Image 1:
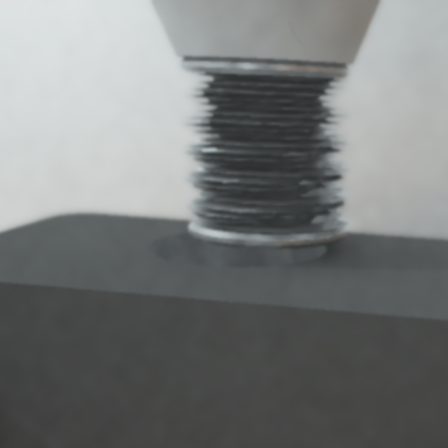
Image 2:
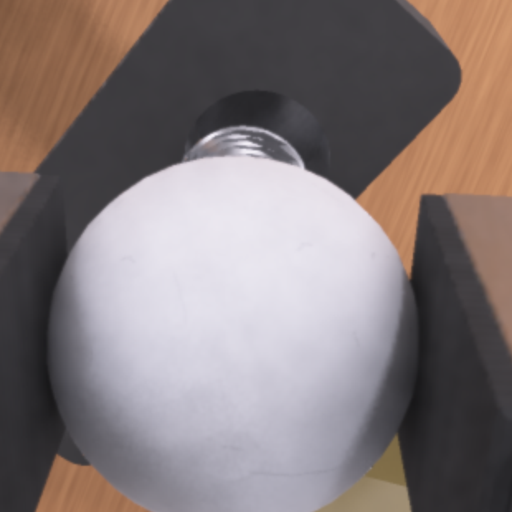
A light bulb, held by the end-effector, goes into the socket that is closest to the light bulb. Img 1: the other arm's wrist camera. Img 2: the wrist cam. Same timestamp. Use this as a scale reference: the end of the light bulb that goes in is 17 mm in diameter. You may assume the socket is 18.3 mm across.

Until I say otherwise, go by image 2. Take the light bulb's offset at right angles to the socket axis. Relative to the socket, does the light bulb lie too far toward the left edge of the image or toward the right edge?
It lies too far toward the left edge.
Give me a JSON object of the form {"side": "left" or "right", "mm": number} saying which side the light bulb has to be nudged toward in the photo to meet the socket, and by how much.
{"side": "right", "mm": 1}
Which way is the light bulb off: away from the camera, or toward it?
away
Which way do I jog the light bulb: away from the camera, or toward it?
toward
